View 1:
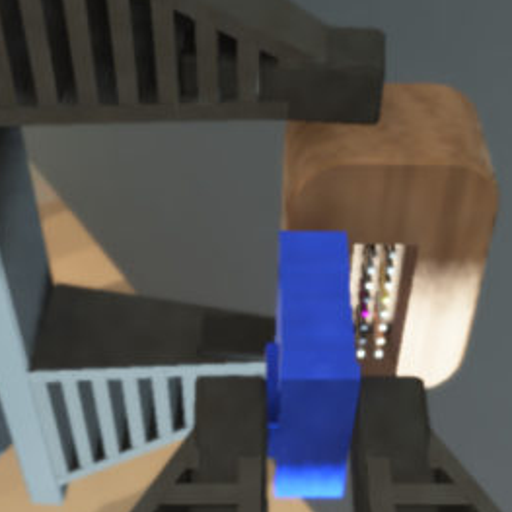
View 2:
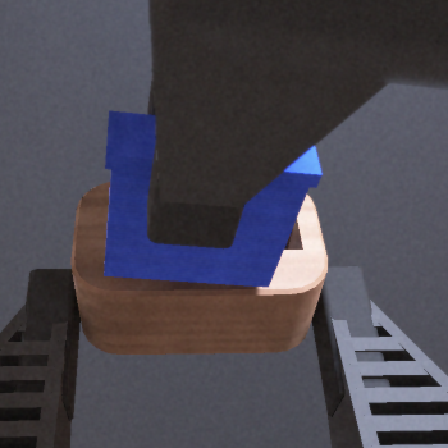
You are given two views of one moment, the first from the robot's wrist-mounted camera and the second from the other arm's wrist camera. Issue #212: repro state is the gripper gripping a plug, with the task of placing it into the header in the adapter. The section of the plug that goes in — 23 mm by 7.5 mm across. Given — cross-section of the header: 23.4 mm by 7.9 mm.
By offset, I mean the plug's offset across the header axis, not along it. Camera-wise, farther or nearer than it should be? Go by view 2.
Nearer
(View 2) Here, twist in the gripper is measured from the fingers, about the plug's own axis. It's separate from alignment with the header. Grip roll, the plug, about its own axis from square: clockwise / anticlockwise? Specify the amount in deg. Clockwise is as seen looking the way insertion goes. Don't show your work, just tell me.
0°
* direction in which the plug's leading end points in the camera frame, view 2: [-0.13, 0.61, 0.78]
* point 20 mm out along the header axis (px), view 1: (392, 433)
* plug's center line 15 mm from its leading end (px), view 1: (311, 397)
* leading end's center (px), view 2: (186, 262)
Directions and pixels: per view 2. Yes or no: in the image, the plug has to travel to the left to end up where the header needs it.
No
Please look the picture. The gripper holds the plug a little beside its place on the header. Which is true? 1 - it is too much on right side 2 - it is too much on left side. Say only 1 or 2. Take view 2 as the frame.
2
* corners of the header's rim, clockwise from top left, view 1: (354, 244), (419, 244), (396, 376), (340, 376)
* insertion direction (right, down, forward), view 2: [-0.01, 0.62, 0.78]
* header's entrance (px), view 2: (225, 231)
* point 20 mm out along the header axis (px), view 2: (236, 124)
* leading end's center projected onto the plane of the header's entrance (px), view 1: (306, 277)
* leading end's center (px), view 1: (307, 296)
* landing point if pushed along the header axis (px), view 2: (185, 279)
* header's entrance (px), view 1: (377, 315)
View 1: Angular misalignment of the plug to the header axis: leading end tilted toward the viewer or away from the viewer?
toward
